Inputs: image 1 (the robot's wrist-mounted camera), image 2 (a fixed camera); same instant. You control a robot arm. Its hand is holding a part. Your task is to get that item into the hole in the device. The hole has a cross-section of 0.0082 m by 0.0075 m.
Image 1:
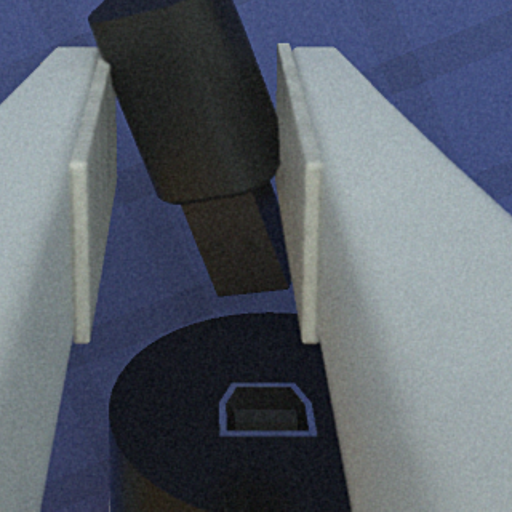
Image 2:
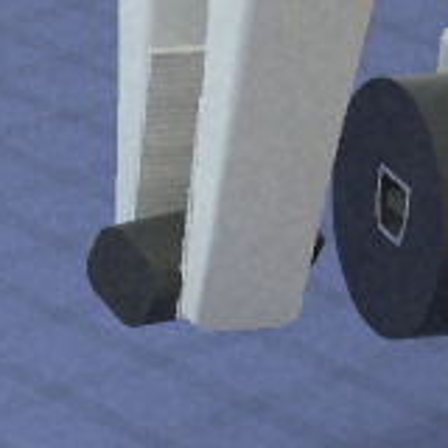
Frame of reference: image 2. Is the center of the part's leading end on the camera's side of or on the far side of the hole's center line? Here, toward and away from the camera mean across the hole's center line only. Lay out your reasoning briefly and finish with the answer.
Image 2: tip at (300, 240), hole at (392, 206)
Image 1: tip at (263, 272), hole at (265, 408)
Let g be the gap along the axis, d the offset away from image 2's camera, and s the offset downward in image 2
s ≈ 3.6 mm
In image 2 it looks 12.5 mm out along the axis: 0.91 g + 0.42 d = 12.5
In image 1 it looks -0.5 mm across the axis (right is positive): 0.88 d - 0.47 s = -0.5
Solving: g = 13.1 mm, d = 1.4 mm
Answer: Far side
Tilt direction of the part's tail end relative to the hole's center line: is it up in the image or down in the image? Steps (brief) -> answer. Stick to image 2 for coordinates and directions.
Tip at (300, 240)
30 mm back along its center line: (135, 274)
If it were straight, that would be at (92, 255)
The difference has a component of 21.0 px down in the image
At about 7.59 px/mm, that's 21.0 / 7.59 = 2.8 mm
Its tail end leans asin(2.8 / 30) = 5° that way, so its tip points up in the image
Answer: Down
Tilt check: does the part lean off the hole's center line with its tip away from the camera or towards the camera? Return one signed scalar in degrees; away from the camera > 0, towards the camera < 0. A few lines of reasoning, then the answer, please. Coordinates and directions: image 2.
If it were straight, the part would be seen about 66° from end-on
It's seen about 47° from end-on
Its tail end leans 66 - 47 = 19° towards the camera, so its tip points away from the camera
Answer: +19
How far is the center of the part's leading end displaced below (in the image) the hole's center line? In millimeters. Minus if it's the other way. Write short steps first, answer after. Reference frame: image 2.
Tip at (300, 240), hole at (392, 206)
Gap along the axis ≈ 13.2 mm
Pushed straight in, it lands at (389, 233)
Its miss has a component of 26.6 px down in the image
Scale that way ≈ 7.39 px/mm
Offset = 26.6 / 7.39 = 3.6 mm
Answer: +3.6
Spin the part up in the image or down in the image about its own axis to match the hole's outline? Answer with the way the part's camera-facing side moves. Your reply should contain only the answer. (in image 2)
Up
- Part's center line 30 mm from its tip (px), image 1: (162, 15)
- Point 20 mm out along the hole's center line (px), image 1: (268, 228)
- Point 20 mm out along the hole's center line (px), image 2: (255, 216)
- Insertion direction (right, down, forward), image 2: [0.95, -0.09, 0.28]
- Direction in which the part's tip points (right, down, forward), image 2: [0.79, -0.19, 0.58]
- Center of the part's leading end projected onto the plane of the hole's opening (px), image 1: (261, 386)
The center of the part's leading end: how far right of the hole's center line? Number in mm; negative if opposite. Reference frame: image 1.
-0.4
